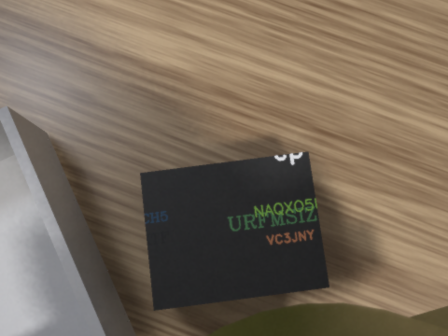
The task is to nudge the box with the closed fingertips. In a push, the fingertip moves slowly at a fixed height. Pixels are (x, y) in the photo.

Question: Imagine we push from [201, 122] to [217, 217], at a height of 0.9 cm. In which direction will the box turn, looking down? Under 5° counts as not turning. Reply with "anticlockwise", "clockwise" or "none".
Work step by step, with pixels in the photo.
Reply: In the photo, it goes mostly down.
The center of mass is at [233, 231].
The push's line passes left of the center of mass.
Pushing down, left of the center of mass, turns it counterclockwise.
Answer: anticlockwise
